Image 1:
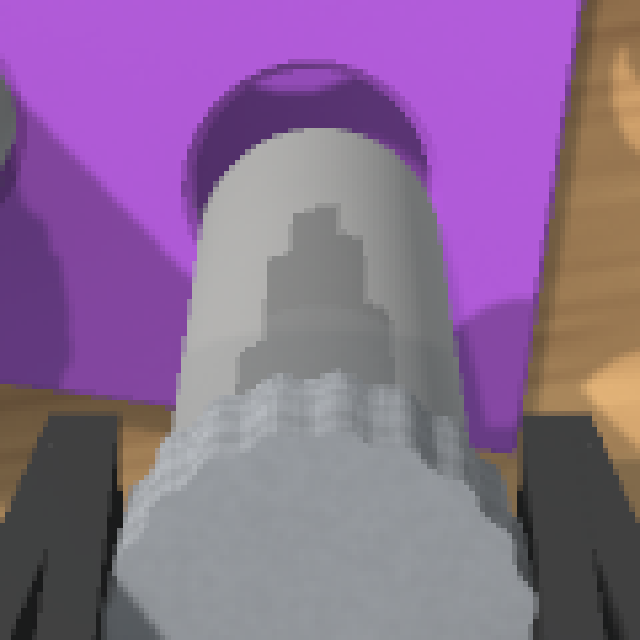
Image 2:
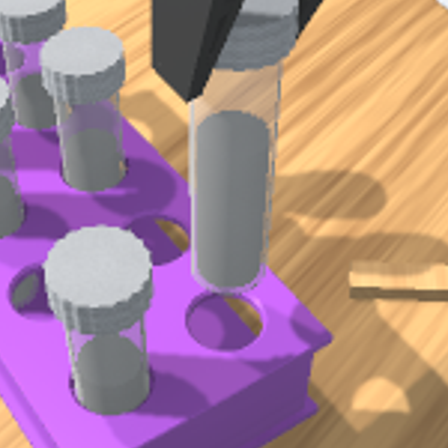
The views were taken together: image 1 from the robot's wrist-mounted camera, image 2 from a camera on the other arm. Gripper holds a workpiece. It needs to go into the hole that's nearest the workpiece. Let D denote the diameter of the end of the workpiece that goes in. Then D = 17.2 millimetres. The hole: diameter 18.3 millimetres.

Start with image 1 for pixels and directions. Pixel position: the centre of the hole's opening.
(311, 188)
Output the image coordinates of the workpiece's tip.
(320, 243)
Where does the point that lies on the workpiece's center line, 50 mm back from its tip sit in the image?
(320, 480)
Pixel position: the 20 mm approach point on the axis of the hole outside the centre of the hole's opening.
(311, 258)
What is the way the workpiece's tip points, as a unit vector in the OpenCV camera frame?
[0.00, -0.08, 1.00]
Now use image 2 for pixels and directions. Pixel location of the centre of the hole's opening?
(225, 318)
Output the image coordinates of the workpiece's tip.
(228, 268)
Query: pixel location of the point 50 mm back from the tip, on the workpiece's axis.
(234, 97)
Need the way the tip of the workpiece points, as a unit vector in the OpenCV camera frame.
[0.04, 0.67, 0.74]
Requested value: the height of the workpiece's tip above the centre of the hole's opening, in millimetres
17.9 mm
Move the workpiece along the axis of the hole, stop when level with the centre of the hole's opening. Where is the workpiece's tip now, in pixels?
(226, 315)
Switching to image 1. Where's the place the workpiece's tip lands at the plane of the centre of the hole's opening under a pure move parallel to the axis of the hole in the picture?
(320, 181)
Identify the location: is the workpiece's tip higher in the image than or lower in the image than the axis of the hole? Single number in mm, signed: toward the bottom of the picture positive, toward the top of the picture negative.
-0.5
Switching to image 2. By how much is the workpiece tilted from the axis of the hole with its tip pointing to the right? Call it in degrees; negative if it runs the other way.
0
